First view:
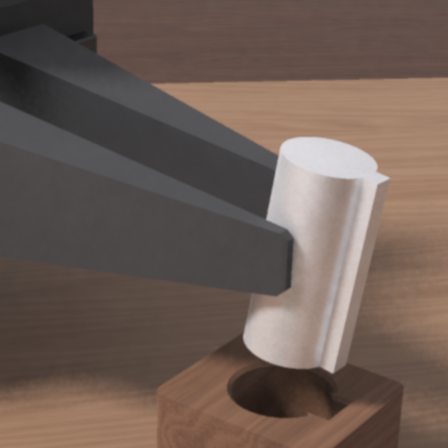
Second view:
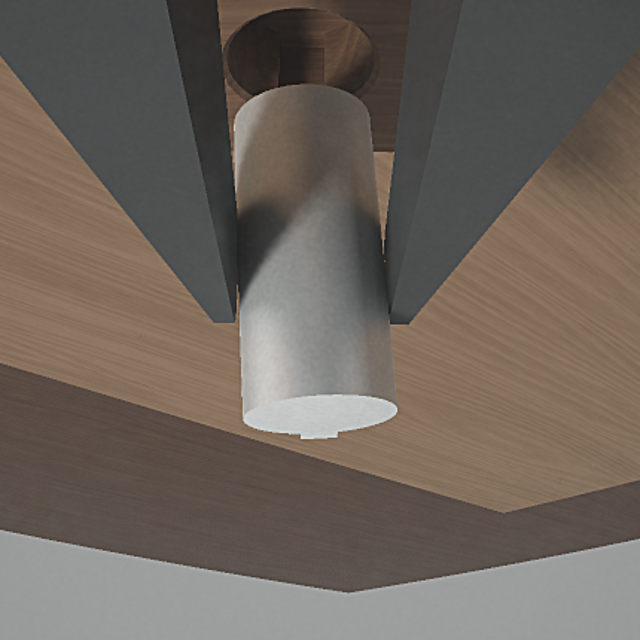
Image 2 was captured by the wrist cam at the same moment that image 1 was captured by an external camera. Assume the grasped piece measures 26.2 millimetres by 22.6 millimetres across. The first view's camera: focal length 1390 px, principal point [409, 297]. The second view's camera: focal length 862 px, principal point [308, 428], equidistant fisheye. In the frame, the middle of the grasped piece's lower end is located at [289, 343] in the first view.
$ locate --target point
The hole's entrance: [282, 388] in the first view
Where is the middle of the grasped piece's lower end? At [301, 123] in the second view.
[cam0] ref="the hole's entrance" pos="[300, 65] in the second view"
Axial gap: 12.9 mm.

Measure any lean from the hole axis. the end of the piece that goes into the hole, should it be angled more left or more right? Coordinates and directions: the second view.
right

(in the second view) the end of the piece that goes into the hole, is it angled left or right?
left

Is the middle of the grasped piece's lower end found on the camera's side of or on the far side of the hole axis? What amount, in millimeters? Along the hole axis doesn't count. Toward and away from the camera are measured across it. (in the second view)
1.0 mm to the far side

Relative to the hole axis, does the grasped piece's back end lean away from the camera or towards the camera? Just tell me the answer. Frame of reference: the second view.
away

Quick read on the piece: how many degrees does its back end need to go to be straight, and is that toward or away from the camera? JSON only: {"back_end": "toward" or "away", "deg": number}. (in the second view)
{"back_end": "toward", "deg": 7}

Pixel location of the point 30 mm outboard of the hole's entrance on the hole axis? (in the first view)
[288, 281]

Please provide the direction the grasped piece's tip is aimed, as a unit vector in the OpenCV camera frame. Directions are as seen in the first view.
[-0.22, 0.87, 0.45]

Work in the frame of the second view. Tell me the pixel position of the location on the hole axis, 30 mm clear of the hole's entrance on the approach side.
[297, 202]

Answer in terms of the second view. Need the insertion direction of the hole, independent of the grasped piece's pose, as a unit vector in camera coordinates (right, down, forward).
[0.01, -0.94, 0.34]

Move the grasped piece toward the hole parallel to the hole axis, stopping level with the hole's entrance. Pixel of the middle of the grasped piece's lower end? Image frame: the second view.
[302, 69]

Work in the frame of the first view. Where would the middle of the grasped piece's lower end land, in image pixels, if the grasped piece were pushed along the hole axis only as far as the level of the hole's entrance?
[286, 388]

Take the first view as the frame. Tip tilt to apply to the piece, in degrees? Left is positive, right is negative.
-8°

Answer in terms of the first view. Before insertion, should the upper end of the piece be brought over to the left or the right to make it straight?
left

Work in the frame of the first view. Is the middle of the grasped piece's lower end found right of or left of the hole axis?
right

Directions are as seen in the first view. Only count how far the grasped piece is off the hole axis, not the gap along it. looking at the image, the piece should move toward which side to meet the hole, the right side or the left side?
the left side
